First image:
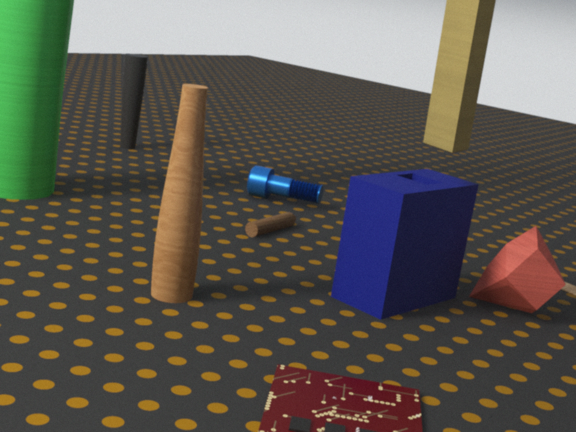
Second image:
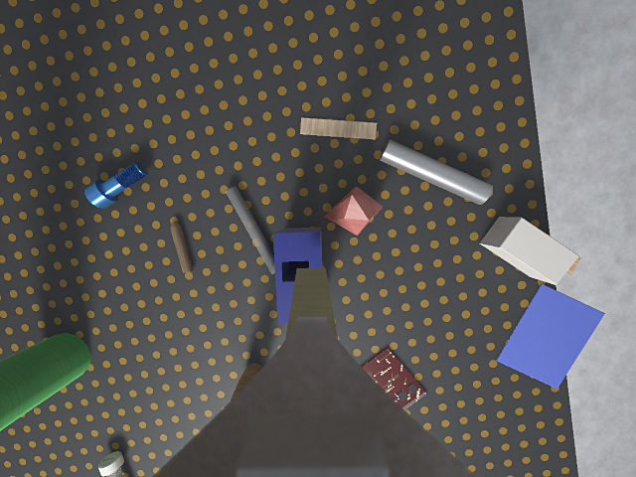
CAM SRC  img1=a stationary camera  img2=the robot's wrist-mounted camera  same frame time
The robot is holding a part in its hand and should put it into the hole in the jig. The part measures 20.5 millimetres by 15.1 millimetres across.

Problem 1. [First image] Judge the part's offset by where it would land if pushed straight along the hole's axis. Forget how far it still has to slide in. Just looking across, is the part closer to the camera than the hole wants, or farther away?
closer
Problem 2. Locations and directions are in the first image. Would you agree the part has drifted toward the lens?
Yes
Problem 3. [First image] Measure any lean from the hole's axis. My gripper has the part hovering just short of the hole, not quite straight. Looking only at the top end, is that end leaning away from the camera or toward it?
Toward the camera.
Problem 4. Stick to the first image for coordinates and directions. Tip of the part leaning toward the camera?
No
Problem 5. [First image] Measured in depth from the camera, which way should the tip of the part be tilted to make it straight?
Toward the camera
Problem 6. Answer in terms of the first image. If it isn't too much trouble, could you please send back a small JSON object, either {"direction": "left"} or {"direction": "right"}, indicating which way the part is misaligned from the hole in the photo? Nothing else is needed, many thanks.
{"direction": "right"}
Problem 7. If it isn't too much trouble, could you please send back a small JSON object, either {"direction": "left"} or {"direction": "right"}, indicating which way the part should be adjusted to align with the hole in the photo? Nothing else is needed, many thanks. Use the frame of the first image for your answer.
{"direction": "left"}
